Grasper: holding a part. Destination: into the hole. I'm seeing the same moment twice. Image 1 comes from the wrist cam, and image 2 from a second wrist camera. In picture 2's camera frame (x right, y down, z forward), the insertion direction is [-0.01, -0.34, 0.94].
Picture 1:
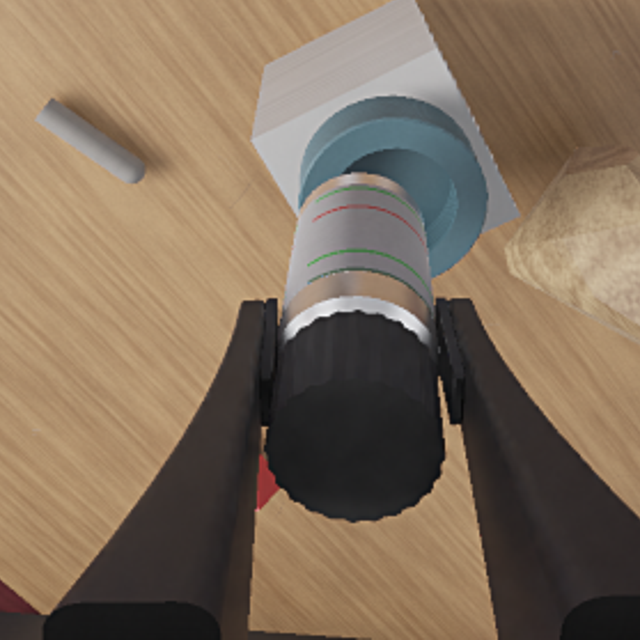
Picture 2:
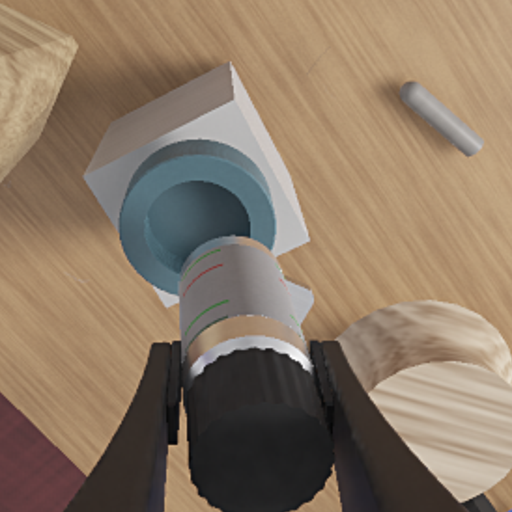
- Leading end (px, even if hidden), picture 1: (360, 225)
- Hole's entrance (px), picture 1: (393, 206)
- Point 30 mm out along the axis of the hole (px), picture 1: (411, 303)
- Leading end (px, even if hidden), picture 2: (229, 277)
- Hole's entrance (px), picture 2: (197, 230)
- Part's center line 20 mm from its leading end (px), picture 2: (239, 334)
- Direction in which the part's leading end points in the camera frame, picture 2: [-0.08, -0.34, 0.94]
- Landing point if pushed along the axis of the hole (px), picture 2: (228, 246)
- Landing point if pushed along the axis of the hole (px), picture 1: (356, 186)
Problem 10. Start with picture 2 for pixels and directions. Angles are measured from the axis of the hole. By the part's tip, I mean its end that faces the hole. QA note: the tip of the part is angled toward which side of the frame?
Left
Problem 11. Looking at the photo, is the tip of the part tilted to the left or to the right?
To the left.
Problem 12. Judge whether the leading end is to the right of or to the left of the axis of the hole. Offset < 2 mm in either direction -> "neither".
Right
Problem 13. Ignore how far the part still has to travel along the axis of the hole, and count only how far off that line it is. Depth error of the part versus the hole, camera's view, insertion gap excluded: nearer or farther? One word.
farther
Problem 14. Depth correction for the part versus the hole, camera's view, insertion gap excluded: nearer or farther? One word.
nearer
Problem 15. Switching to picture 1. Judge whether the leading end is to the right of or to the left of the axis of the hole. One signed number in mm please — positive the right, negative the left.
-6.0
